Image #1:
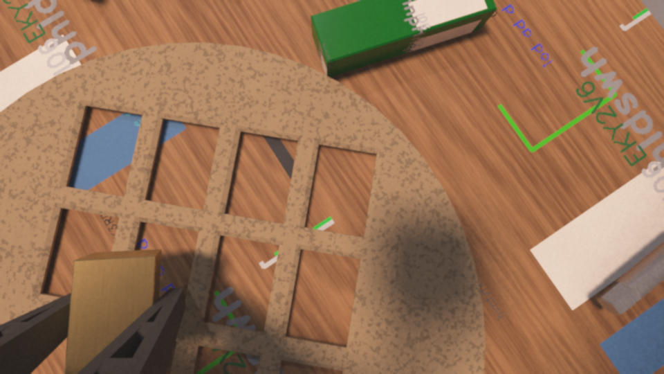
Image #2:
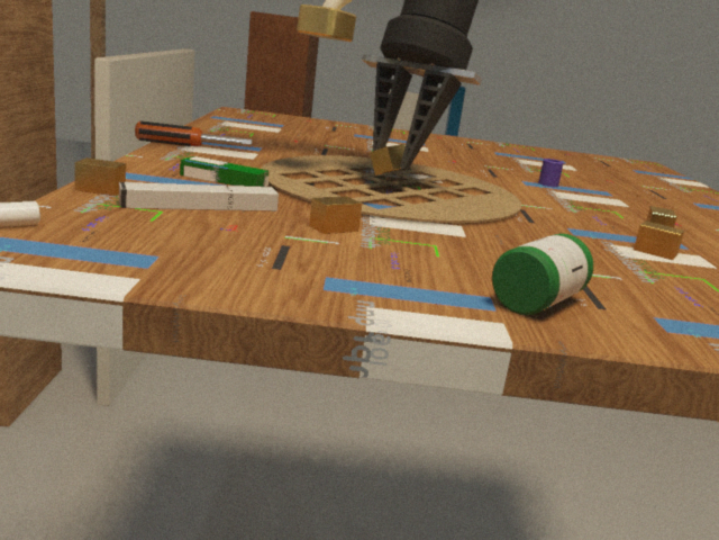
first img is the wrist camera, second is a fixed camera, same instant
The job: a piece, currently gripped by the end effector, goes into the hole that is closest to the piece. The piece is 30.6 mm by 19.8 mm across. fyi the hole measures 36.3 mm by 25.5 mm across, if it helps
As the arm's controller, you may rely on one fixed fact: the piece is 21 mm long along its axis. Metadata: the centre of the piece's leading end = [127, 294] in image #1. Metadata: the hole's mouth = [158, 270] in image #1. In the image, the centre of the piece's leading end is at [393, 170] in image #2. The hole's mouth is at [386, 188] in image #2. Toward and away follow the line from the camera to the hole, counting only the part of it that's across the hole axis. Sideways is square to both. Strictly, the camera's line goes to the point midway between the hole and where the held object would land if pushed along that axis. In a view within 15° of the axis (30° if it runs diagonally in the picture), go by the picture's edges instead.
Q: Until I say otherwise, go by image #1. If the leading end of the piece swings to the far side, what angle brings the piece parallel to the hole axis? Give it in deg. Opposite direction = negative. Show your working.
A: Leading end at [127, 294]
20 mm back along its center line: [114, 310]
If it were straight, that would be at [78, 314]
The difference has a component of 29.4 px to the near side
At about 3.55 px/mm, that's 29.4 / 3.55 = 8.3 mm
Its back end leans asin(8.3 / 20) = 25° that way, so its leading end points to the far side
=> -25
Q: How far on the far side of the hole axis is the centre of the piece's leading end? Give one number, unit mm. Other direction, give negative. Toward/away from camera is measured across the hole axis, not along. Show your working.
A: Image #1: leading end at [127, 294], hole at [158, 270]
Image #2: leading end at [393, 170], hole at [386, 188]
Let g be the gap along the axis, d the offset away from image #1's camera, and s the offset downward in image #1
s ≈ 4.3 mm
In image #1 it looks 11.1 mm out along the axis: 0.52 g + 0.85 d - 0.02 s = 11.1
In image #2 it looks 16.8 mm out along the axis: 0.98 g - 0.03 d + 0.21 s = 16.8
Solving: g = 16.3 mm, d = 3.2 mm
=> 3.2
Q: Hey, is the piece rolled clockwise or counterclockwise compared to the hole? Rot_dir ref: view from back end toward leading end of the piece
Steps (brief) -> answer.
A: Across its leading end, its midline runs from [92, 297] to [159, 291]
Matched to the hole, that would run from [93, 292] to [158, 295]
So it's rolled about 10° counterclockwise
=> Counterclockwise
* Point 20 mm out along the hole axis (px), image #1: [124, 282]
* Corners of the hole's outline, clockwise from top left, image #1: [138, 221], [197, 231], [179, 319], [119, 309]
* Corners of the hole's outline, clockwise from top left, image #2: [363, 186], [389, 184], [409, 190], [383, 193]
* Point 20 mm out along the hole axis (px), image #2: [389, 167]
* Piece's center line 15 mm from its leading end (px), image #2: [388, 154]
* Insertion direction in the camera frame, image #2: [-0.12, 0.93, 0.34]
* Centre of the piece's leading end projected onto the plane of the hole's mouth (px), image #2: [390, 188]
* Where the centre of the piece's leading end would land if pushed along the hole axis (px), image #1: [155, 282]
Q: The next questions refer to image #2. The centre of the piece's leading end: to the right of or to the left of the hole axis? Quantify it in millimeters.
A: 3.8 mm right
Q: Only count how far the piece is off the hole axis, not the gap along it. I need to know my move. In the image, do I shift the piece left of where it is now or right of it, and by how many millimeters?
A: Left of it, 3.8 mm
